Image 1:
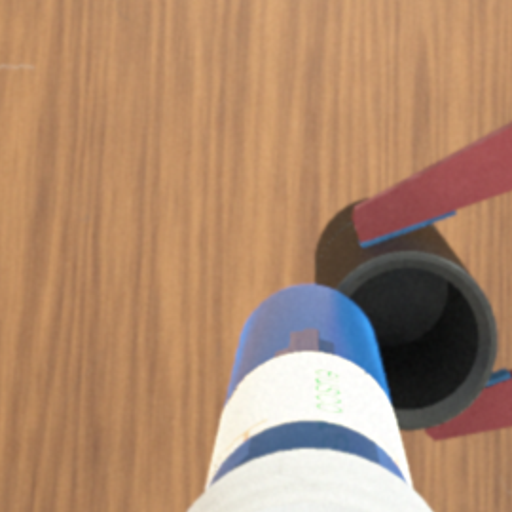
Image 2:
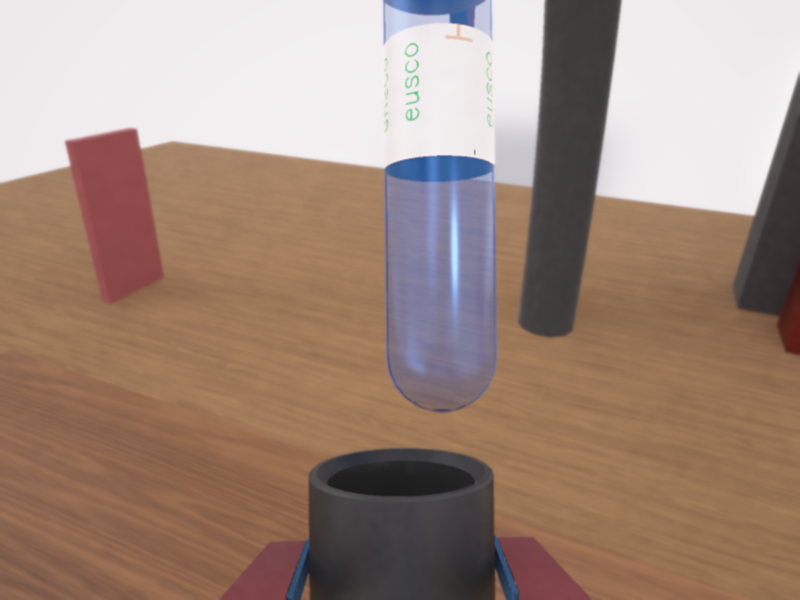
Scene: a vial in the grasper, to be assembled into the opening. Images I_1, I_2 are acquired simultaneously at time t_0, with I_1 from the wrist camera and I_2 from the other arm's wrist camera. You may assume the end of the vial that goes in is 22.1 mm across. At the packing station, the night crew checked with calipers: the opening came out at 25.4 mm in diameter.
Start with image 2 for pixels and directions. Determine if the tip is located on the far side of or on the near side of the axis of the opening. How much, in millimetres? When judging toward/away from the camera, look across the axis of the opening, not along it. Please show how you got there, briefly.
Image 2: tip at [441, 410], opening at [401, 469]
Image 1: tip at [307, 337], opening at [408, 341]
Let g be the gap along the axis, d the offset away from image 2's camera, and s the offset to the right in image 2
s ≈ 7.7 mm
In image 2 it looks 11.2 mm out along the axis: 0.96 g + 0.27 d - 0.01 s = 11.2
In image 1 it looks -15.8 mm across the axis (right is positive): -1.0 d + 0.05 s = -15.8
Solving: g = 7.2 mm, d = 16.2 mm
Answer: 16.2 mm to the far side
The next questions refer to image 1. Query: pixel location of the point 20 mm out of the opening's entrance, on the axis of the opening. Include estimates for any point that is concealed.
[420, 376]
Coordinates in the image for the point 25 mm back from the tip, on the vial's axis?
[307, 383]
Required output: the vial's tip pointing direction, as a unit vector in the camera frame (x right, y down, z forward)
[-0.01, -0.03, 1.00]
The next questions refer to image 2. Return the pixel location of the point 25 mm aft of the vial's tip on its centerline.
[440, 286]
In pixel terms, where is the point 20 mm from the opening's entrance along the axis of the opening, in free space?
[399, 353]
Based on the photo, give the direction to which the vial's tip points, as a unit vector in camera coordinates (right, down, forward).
[0.01, 1.00, -0.02]
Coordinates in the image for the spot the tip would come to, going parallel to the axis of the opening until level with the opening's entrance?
[442, 446]
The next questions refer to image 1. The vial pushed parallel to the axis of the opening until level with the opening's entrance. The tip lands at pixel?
[307, 326]
